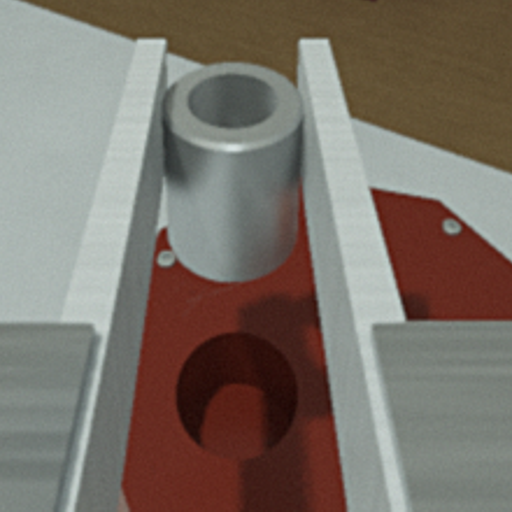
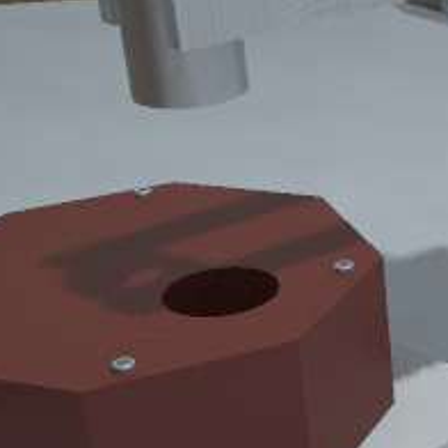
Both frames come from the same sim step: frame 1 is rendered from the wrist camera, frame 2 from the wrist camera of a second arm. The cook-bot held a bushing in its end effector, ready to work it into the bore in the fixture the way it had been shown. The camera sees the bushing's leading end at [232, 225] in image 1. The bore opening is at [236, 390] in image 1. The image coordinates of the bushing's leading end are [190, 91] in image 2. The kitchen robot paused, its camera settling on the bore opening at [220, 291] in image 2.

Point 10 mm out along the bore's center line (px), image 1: [236, 356]
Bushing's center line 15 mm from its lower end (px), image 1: [232, 156]
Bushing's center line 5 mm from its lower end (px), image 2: [187, 65]
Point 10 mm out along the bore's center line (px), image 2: [214, 246]
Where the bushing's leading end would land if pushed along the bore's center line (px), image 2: [220, 293]
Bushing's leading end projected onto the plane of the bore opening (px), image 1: [232, 387]
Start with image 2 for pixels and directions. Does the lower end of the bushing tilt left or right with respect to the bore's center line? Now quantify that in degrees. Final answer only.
0°
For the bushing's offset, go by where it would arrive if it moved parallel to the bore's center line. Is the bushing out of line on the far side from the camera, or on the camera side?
On the camera side, 1 mm.
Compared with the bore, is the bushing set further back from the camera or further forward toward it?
Further forward
